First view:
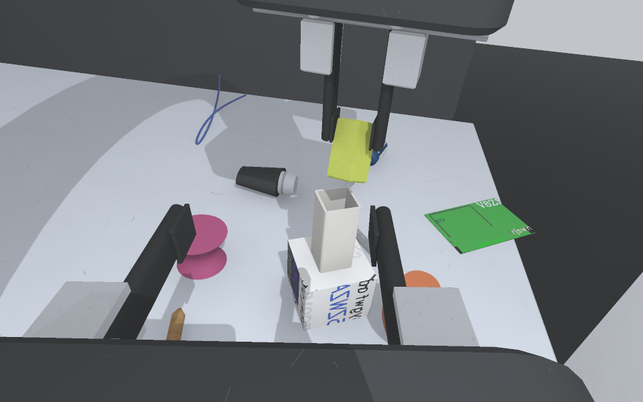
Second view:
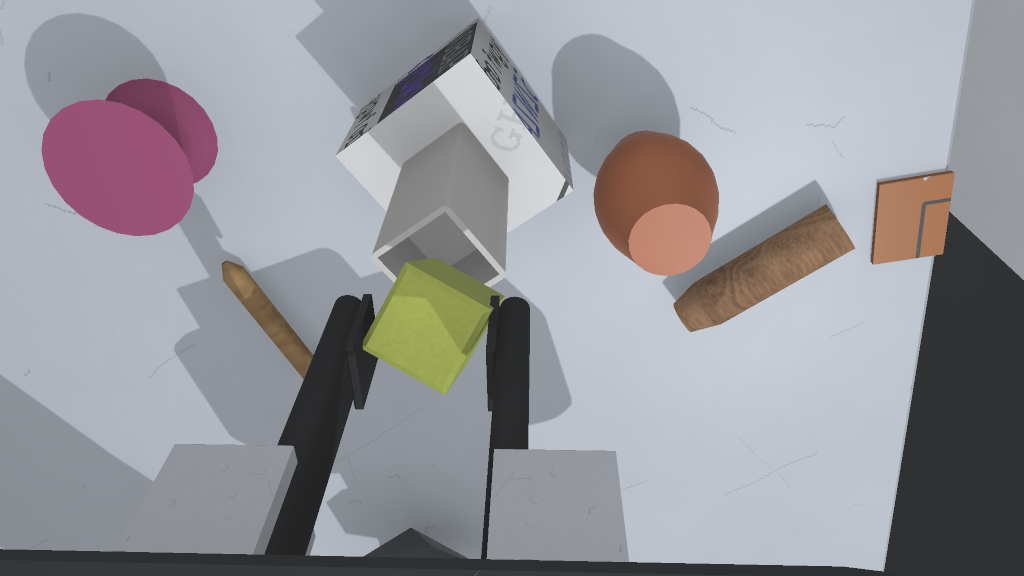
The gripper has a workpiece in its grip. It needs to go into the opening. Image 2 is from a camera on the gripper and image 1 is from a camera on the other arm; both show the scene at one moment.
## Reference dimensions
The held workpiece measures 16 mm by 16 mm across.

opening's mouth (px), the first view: (337, 198)
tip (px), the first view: (346, 180)
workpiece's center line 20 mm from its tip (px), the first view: (353, 144)
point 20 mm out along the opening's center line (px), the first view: (340, 170)
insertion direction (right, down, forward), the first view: [-0.07, 0.79, 0.61]
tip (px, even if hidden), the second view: (452, 310)
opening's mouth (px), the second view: (438, 266)
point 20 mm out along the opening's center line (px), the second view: (429, 318)
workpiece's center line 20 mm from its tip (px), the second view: (437, 321)
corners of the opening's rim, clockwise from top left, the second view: (377, 257), (445, 211), (499, 274), (433, 315)
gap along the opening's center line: 15.3 mm
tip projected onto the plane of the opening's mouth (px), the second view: (458, 271)
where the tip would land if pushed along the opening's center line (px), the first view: (343, 201)

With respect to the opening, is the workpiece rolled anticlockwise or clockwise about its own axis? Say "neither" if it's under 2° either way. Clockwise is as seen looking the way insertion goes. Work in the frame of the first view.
anticlockwise

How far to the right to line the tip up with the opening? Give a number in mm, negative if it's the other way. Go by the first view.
-3.8

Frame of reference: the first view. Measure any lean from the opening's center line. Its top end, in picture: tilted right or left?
right

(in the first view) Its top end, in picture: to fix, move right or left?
left

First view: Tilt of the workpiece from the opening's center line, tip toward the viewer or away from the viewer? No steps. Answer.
toward

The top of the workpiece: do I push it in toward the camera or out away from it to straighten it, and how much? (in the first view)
In toward the camera, 29 degrees

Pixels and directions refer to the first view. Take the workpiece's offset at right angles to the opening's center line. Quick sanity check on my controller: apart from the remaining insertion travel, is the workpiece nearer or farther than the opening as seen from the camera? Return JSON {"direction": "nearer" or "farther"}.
{"direction": "nearer"}

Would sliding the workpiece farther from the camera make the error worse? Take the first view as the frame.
No

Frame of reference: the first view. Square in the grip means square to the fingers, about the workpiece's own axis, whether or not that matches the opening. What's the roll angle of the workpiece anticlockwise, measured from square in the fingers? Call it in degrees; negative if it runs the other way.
-29

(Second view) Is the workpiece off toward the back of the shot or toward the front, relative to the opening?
Toward the back

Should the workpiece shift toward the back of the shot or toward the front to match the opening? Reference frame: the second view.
Toward the front
